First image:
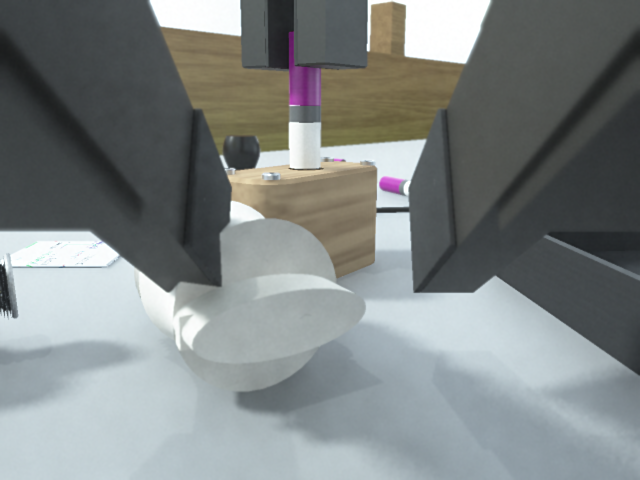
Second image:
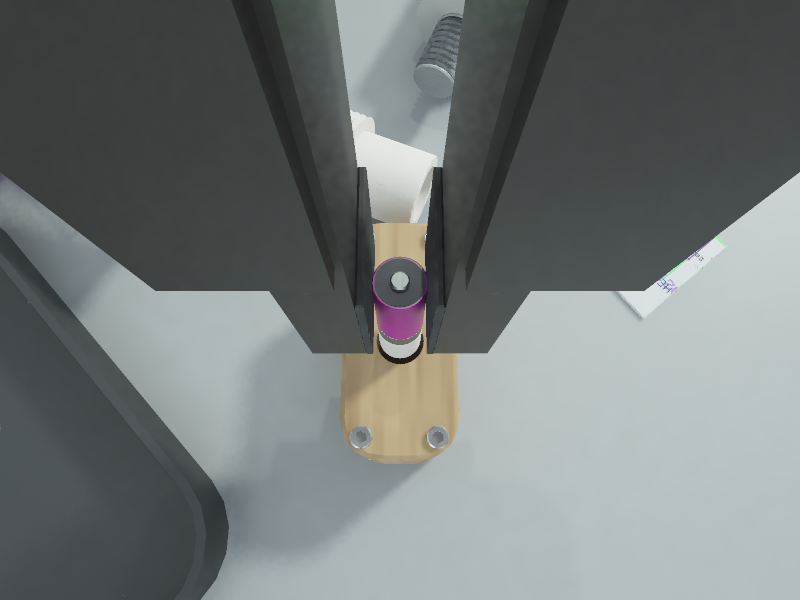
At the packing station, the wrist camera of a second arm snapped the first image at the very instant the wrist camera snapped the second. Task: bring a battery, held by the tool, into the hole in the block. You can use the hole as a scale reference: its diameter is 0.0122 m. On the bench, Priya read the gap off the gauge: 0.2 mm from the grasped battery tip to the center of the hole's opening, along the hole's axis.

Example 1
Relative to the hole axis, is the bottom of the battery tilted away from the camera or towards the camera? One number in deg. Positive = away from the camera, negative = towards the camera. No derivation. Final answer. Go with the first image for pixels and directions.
0
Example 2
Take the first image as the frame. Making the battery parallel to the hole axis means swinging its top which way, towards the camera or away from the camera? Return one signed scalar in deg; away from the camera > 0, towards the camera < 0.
0
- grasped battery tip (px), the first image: [305, 168]
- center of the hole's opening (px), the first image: [306, 168]
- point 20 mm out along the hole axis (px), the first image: [306, 108]
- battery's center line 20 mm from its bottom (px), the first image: [305, 108]
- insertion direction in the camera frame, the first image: [-0.01, 0.97, 0.23]
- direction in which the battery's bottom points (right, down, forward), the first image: [0.00, 0.97, 0.24]
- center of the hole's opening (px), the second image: [400, 340]
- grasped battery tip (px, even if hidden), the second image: [399, 338]
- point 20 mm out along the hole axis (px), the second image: [400, 320]
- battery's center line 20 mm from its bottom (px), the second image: [399, 317]
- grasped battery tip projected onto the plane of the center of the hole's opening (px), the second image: [399, 338]
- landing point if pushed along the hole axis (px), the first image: [305, 168]
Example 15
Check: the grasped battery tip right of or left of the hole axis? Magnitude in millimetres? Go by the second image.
0.0 mm
